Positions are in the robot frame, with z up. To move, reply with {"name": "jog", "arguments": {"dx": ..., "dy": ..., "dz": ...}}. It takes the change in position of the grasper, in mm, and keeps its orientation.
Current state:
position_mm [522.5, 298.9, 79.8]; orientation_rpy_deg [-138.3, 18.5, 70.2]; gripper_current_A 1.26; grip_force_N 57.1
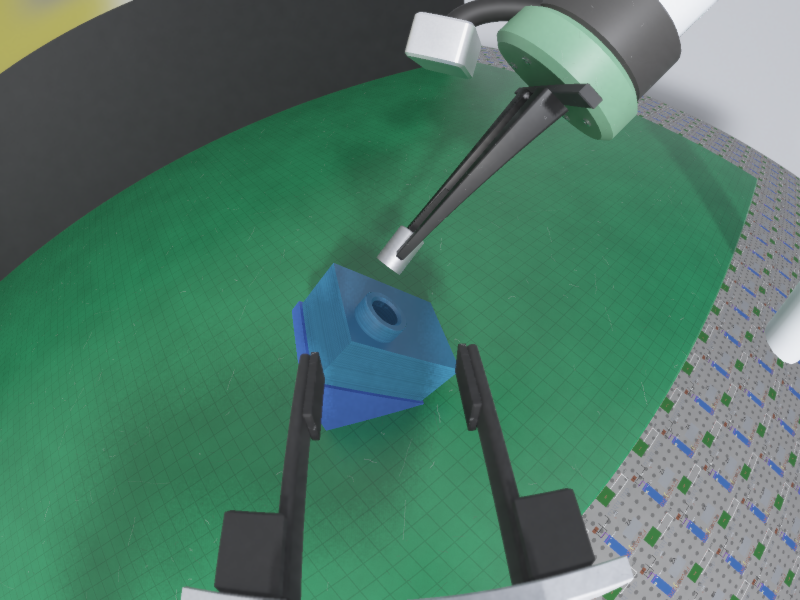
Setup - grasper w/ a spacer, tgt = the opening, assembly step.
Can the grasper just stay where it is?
{"name": "jog", "arguments": {"dx": 0.0, "dy": 0.0, "dz": 0.0}}
